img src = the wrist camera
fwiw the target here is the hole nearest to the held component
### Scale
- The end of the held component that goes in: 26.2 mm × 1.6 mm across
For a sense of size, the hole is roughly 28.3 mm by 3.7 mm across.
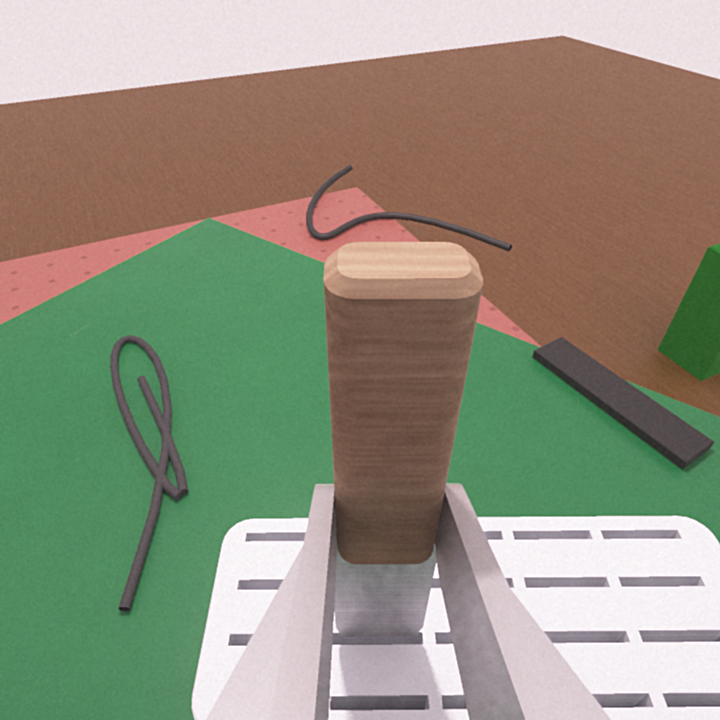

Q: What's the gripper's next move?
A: It's lined up and straight, so guide it straight in.
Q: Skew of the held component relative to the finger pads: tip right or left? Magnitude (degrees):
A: 0°
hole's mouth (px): (377, 638)
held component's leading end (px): (378, 635)
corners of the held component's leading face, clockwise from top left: (343, 634), (414, 633), (414, 636), (343, 636)
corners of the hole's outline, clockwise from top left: (332, 632), (422, 631), (423, 644), (331, 645)
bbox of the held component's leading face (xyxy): [343, 633, 414, 636]
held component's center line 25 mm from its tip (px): (381, 599)
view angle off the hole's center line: 21°
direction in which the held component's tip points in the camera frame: [0.00, 0.74, 0.67]
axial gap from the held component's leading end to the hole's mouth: 1.4 mm
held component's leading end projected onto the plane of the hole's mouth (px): (378, 637)
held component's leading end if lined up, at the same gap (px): (377, 636)
